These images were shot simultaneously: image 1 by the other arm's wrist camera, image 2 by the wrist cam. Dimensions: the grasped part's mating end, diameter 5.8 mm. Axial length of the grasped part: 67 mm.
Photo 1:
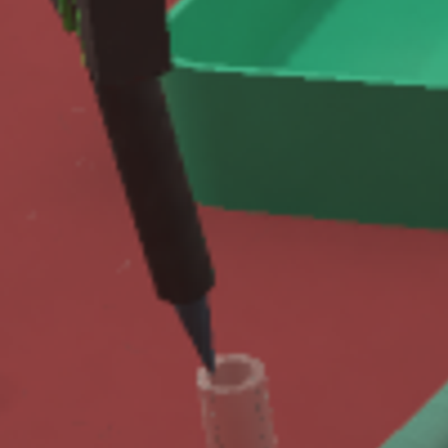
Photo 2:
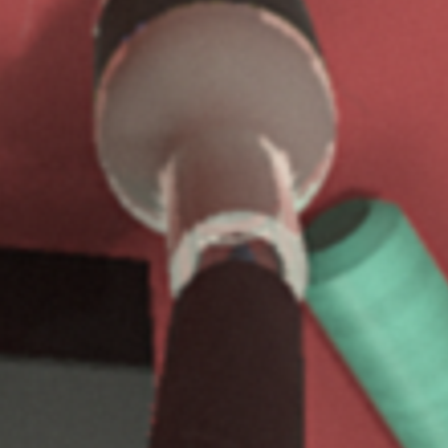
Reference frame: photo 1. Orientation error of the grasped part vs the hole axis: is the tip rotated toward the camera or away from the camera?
away

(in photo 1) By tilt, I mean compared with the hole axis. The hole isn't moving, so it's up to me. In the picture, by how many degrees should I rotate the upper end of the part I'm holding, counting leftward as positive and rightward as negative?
-6.0°

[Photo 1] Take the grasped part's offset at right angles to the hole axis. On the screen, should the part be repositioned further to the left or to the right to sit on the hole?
It should be repositioned further to the right.

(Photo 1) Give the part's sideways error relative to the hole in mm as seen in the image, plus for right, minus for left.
-3 mm
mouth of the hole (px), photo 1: (230, 373)
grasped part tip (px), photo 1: (212, 371)
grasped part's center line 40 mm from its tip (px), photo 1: (145, 148)
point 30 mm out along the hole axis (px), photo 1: (203, 192)
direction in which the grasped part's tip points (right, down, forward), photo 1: [0.14, 0.82, 0.56]
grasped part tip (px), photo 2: (242, 249)
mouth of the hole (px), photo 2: (239, 275)
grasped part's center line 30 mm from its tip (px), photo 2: (231, 398)
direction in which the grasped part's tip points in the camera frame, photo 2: [-0.02, -0.16, 0.99]
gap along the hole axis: 1 mm
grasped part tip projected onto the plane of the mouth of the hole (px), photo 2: (240, 241)
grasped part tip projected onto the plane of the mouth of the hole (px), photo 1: (213, 378)

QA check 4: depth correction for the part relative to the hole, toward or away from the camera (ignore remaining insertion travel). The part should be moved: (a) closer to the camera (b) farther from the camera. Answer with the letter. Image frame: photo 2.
b

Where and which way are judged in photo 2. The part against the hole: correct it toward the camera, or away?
away
